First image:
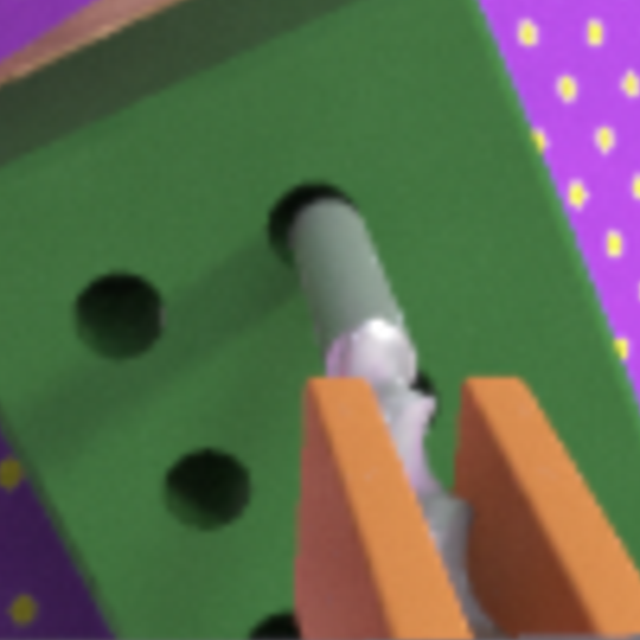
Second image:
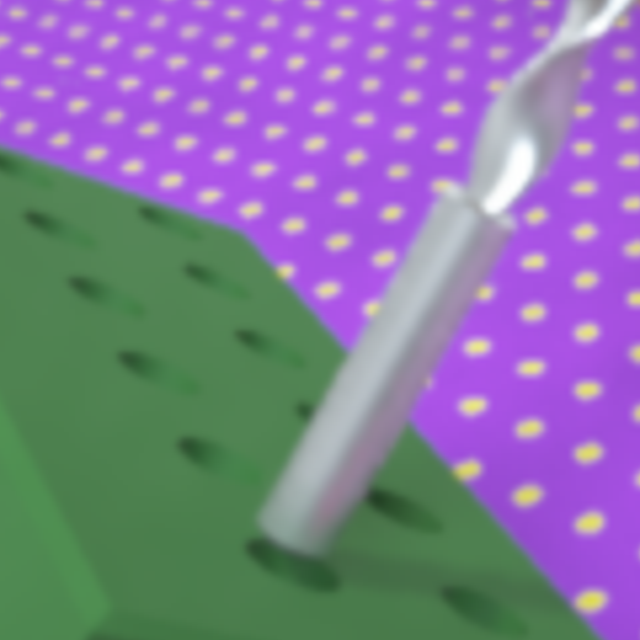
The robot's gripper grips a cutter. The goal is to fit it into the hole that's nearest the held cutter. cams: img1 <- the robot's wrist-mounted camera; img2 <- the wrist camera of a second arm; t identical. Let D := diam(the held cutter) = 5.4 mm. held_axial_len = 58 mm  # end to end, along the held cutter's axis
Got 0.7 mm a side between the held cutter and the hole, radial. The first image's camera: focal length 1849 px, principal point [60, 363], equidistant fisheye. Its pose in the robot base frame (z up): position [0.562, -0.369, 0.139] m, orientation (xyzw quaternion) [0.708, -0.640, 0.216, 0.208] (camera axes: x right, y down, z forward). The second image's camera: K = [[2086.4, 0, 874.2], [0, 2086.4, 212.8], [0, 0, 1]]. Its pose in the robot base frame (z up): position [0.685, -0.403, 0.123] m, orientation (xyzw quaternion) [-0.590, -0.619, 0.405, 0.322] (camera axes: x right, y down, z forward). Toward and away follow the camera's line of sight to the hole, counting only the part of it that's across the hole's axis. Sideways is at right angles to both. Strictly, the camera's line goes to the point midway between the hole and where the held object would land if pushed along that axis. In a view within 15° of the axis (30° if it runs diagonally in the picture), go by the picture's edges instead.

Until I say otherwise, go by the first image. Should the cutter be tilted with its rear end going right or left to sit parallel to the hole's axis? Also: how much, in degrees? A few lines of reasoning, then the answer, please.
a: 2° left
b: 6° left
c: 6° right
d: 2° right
Leading end at [327, 235]
30 mm back along its center line: [380, 394]
If it were straight, that would be at [399, 393]
The difference has a component of 17.6 px left
At about 17.68 px/mm, that's 17.6 / 17.68 = 1.0 mm
Its rear end leans asin(1.0 / 30) = 2° that way, so its leading end points right
Answer: d
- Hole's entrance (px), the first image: [313, 227]
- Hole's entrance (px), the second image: [293, 564]
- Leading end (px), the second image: [290, 542]
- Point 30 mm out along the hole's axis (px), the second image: [501, 166]
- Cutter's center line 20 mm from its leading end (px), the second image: [438, 282]
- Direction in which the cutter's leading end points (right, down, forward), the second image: [-0.50, 0.86, 0.06]
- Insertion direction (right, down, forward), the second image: [-0.47, 0.88, 0.07]
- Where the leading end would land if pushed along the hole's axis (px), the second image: [281, 558]
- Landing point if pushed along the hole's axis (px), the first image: [325, 230]
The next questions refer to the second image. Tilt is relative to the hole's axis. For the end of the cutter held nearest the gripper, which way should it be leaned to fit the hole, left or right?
left
